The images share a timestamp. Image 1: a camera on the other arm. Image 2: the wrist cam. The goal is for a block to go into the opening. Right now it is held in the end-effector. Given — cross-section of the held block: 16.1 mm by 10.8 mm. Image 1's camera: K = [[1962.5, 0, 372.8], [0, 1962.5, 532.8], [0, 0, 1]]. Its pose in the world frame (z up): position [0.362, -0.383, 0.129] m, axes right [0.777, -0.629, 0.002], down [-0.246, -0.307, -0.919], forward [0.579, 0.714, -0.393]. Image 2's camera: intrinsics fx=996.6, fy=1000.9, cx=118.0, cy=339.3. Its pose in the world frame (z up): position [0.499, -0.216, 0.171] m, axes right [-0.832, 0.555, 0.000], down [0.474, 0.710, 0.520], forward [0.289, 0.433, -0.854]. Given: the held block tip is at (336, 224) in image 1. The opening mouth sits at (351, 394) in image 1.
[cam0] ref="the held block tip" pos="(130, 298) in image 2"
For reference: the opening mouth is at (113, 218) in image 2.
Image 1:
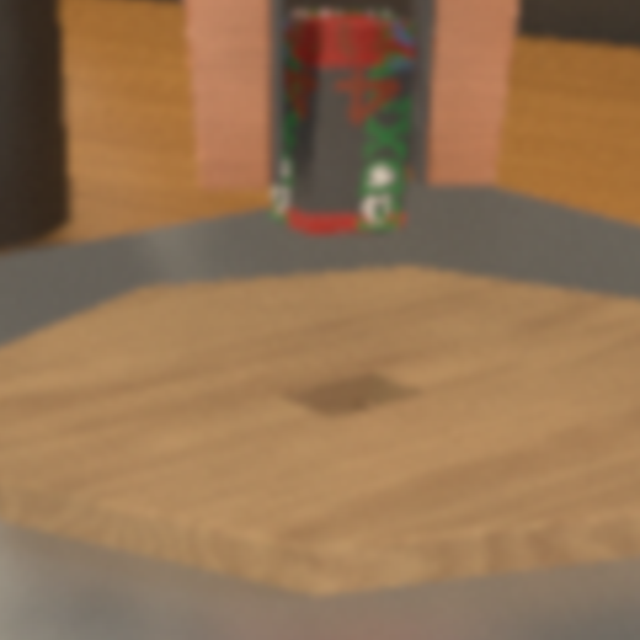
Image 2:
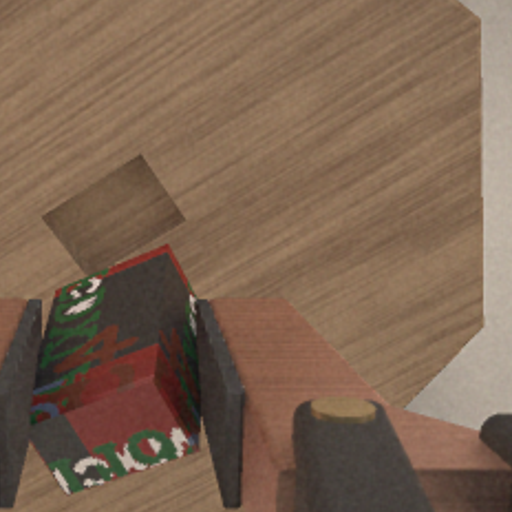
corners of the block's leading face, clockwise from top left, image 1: (273, 218), (362, 214), (399, 230), (308, 234)
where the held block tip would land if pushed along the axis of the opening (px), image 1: (337, 396)
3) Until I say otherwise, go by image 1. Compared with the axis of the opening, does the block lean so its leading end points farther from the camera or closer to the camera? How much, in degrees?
closer, 2°
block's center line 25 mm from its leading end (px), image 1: (351, 47)
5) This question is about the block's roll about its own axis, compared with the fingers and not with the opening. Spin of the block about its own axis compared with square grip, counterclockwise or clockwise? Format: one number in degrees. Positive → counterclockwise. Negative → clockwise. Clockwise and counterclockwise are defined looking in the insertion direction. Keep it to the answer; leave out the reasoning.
27
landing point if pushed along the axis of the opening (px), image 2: (128, 214)
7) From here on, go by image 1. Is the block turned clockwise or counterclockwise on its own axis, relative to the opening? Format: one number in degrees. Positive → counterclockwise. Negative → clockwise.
-7
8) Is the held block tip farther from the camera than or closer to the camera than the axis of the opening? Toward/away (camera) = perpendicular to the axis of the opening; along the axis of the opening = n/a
closer
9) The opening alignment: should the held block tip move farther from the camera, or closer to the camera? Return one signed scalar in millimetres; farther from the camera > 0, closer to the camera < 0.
0.8
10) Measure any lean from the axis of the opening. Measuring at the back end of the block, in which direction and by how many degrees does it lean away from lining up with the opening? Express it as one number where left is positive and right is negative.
-5°
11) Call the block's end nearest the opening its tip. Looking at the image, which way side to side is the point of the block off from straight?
Left
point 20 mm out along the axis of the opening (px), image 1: (351, 264)
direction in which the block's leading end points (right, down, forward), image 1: [-0.09, 0.93, 0.36]
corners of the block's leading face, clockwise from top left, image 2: (61, 289), (166, 245), (200, 308), (96, 348)
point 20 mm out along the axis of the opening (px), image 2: (113, 280)
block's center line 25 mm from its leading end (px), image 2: (112, 416)
